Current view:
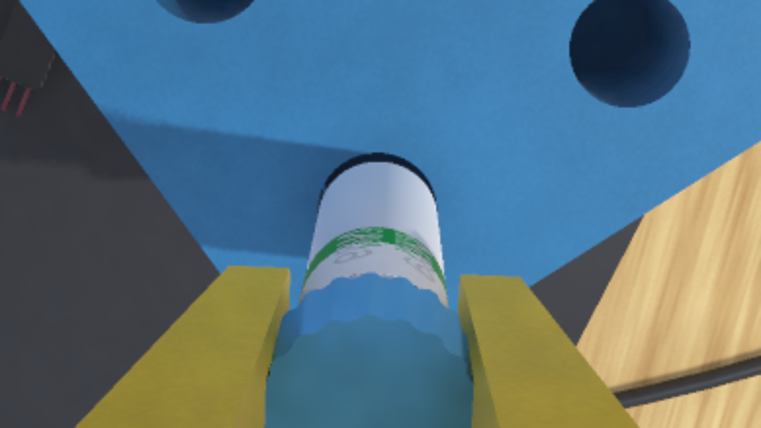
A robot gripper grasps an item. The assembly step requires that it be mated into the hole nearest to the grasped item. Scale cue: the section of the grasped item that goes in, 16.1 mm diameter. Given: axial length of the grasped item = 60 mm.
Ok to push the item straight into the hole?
Yes. It's lined up and straight, so push it straight in.
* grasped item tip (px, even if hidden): (378, 216)
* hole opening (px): (377, 210)
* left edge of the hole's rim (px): (317, 208)
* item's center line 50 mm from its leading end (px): (371, 374)
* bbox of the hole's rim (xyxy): [317, 152, 436, 267]
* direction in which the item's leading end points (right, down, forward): [-0.04, -0.19, 0.98]
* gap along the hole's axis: 3.0 mm
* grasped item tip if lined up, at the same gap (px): (377, 216)
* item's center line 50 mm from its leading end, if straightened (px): (371, 374)
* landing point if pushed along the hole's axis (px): (378, 210)
